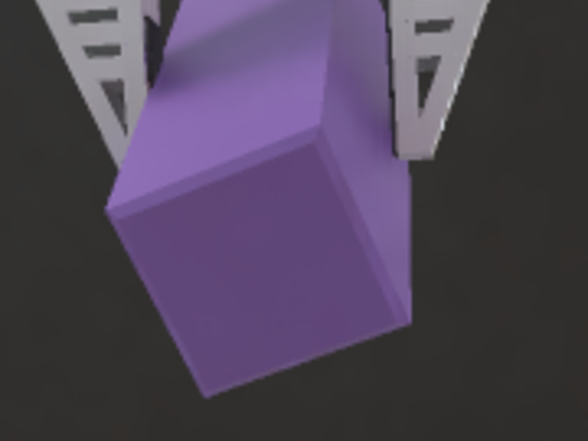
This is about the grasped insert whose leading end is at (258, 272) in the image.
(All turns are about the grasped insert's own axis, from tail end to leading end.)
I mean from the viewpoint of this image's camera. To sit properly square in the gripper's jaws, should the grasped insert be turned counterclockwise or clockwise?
clockwise
